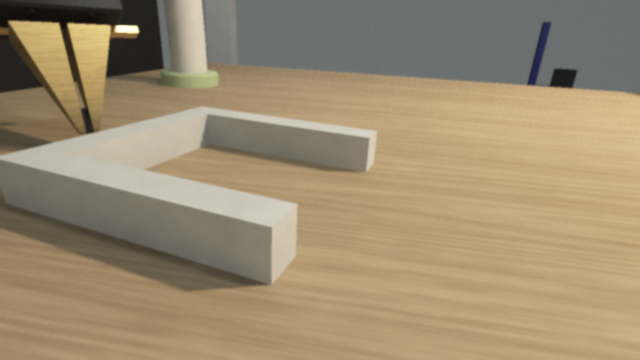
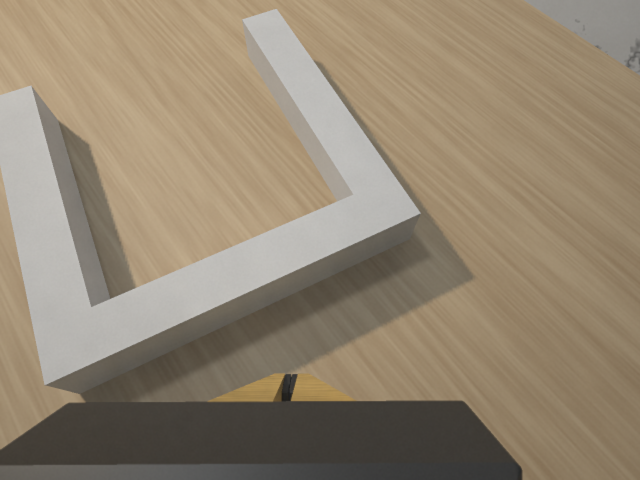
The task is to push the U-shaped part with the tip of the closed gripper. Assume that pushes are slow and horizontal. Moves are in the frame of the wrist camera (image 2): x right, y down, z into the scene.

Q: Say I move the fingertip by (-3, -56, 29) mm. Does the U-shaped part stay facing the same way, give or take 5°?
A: No
